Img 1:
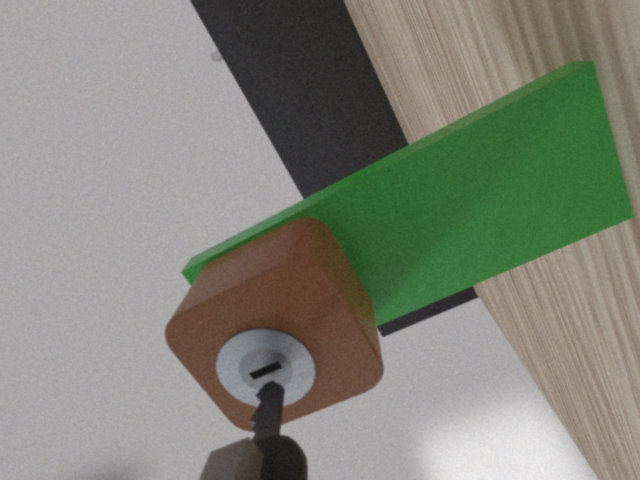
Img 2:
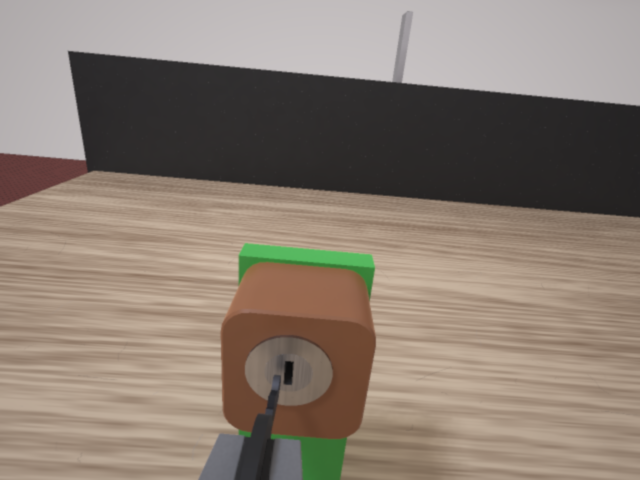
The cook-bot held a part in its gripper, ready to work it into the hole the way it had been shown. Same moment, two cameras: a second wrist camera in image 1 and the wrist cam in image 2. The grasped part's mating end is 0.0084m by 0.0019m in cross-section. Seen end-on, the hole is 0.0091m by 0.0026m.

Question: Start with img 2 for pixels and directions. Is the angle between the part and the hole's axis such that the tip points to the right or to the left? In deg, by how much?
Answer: right, 2°
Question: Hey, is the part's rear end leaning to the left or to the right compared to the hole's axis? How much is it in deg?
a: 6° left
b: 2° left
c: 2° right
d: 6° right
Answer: b
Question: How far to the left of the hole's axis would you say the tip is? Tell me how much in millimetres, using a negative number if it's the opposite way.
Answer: 2.9
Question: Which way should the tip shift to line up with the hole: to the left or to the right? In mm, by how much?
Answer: right, 2.9 mm
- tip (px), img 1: (270, 384)
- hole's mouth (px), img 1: (265, 370)
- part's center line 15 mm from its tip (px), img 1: (262, 433)
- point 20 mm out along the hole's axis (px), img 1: (252, 433)
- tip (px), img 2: (277, 378)
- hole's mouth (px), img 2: (288, 373)
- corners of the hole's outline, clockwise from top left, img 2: (285, 360), (293, 361), (292, 385), (283, 384)
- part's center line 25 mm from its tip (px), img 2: (259, 459)
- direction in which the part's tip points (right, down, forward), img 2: [0.06, -0.39, 0.92]
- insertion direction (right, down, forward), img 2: [0.02, -0.39, 0.92]
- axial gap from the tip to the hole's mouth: 2.3 mm
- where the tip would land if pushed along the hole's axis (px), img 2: (278, 372)
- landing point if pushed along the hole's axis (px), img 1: (271, 378)
